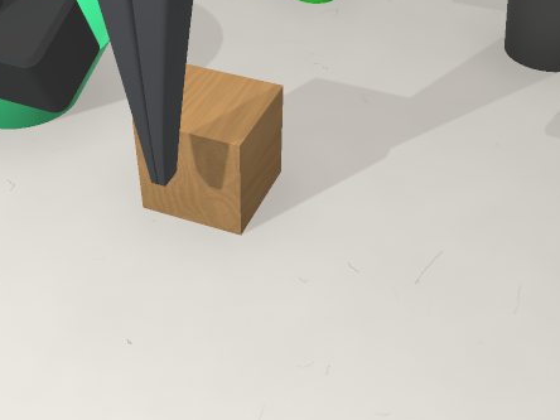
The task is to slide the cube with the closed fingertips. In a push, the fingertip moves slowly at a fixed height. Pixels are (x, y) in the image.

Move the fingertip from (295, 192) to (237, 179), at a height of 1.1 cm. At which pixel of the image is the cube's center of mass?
(212, 147)

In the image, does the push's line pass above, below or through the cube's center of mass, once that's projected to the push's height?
Through it

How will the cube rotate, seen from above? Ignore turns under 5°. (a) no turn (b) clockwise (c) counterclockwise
a
